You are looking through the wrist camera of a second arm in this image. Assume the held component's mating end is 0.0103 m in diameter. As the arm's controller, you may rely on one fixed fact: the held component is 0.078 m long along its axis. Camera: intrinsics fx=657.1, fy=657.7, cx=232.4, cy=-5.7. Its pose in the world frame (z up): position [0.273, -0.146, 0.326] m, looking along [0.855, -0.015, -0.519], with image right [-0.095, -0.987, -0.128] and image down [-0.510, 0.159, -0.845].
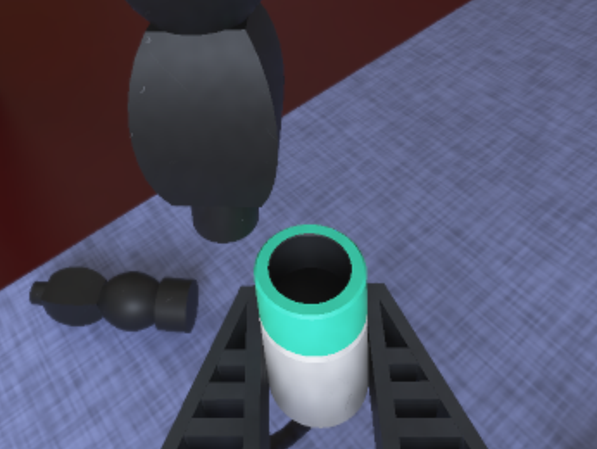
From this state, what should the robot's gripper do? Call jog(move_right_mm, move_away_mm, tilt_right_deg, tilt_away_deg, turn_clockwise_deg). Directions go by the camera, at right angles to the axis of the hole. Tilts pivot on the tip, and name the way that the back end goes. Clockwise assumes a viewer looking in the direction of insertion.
jog(11.5, -8.2, -1, -5, 0)

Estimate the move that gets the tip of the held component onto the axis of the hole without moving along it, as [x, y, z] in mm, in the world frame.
[-8.7, -11.2, 0.1]

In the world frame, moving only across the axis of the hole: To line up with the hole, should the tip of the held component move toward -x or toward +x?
-x

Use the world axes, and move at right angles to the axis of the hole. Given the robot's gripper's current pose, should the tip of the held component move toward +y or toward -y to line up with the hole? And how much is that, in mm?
11.2 mm -y

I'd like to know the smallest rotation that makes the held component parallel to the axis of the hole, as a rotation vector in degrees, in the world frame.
[-2, -5, 0]

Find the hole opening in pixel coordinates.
(309, 266)

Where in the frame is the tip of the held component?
(226, 219)

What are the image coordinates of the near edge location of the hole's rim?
(316, 302)

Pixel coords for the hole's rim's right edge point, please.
(349, 262)

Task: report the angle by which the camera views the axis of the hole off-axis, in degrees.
39

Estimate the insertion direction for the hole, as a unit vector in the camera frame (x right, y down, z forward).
[0.11, 0.87, 0.48]

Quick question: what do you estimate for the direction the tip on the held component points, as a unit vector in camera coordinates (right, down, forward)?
[0.09, 0.91, 0.40]

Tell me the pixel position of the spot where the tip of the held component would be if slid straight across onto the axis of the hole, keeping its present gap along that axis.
(308, 254)

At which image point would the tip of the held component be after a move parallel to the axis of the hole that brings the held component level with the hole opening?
(228, 231)

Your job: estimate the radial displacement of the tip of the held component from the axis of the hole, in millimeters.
14.1
